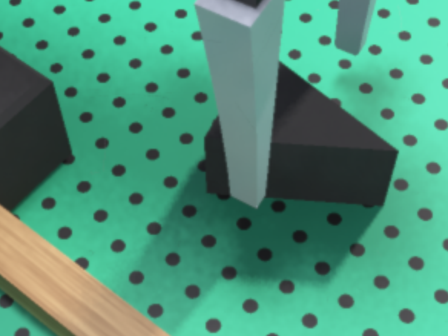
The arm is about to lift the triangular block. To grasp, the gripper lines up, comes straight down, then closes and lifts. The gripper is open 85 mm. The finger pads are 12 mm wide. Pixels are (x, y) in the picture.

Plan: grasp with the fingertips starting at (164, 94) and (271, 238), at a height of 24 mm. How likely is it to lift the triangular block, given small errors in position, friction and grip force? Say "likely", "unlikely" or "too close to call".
too close to call
